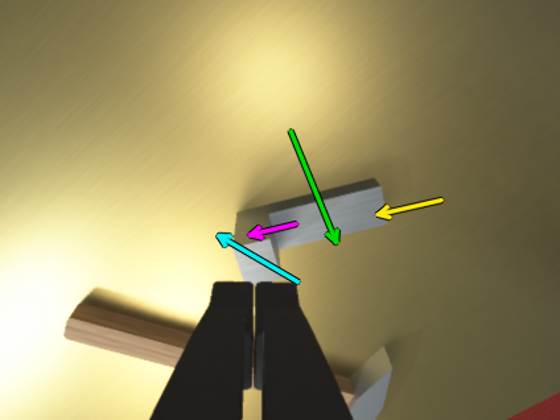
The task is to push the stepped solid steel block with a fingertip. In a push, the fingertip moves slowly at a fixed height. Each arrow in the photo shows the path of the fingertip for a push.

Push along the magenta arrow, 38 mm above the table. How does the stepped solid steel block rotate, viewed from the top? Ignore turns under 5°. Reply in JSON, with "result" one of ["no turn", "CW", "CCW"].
{"result": "CCW"}
